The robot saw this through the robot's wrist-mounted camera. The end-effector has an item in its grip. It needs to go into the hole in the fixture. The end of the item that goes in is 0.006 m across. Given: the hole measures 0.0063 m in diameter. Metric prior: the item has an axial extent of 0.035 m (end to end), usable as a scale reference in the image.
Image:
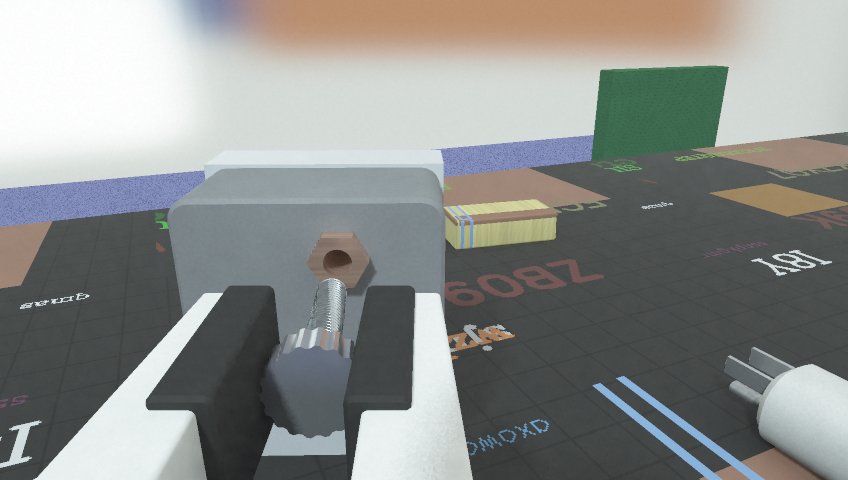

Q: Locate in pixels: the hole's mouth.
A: [337, 263]
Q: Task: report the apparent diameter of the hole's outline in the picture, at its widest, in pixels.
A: 29 px
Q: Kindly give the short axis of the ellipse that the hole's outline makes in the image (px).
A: 27 px
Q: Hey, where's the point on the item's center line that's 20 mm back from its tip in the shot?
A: [322, 339]
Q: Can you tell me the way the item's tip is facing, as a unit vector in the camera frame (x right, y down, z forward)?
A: [-0.08, -0.30, 0.95]
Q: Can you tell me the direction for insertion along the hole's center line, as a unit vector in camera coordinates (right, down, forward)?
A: [-0.02, -0.35, 0.94]
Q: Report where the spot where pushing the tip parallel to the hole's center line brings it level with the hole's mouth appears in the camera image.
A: [340, 263]
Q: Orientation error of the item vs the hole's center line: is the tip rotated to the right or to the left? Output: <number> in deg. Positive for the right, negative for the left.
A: -2
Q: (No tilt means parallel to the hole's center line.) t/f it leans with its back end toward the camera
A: true
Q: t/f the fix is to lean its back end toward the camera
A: false
